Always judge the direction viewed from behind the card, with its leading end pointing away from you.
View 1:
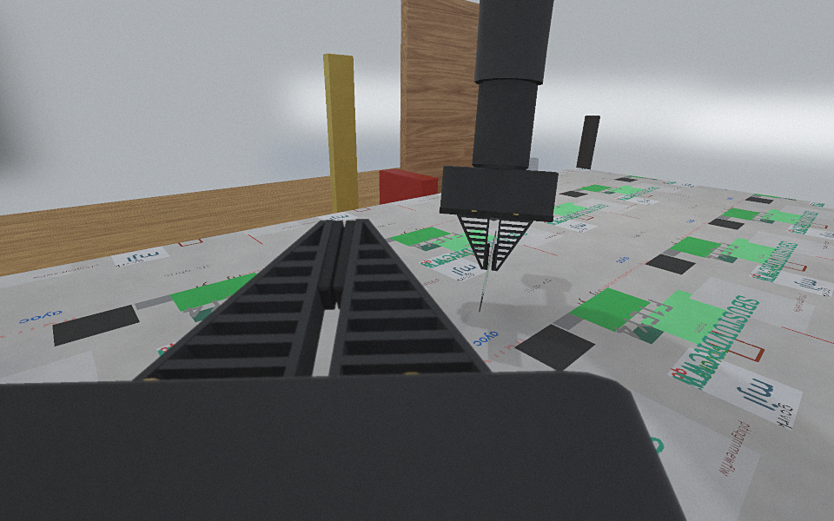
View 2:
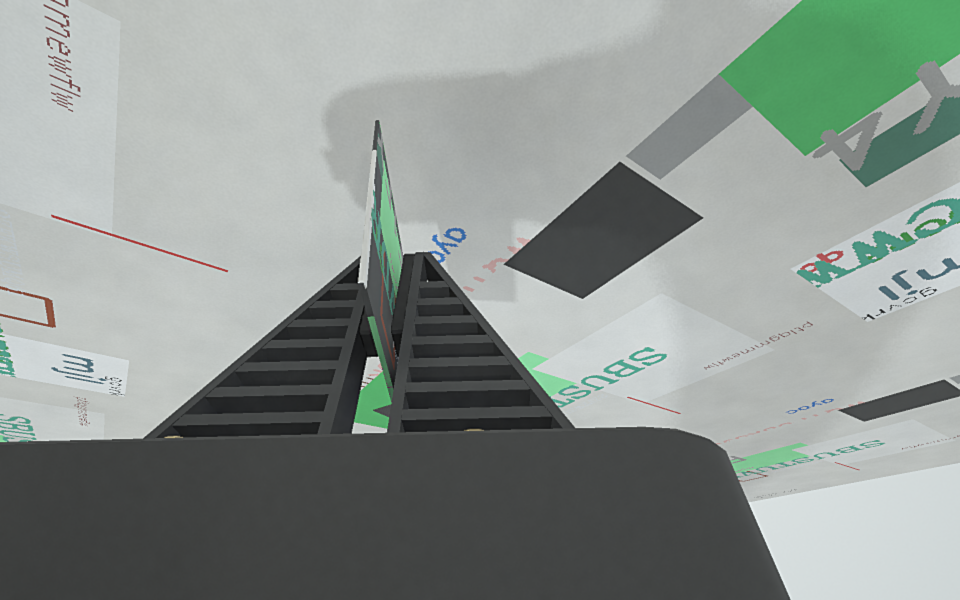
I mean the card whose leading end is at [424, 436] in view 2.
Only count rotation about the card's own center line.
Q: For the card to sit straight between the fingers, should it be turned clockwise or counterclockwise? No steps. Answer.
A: clockwise
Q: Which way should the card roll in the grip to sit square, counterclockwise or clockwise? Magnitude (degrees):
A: clockwise, 6.5 degrees
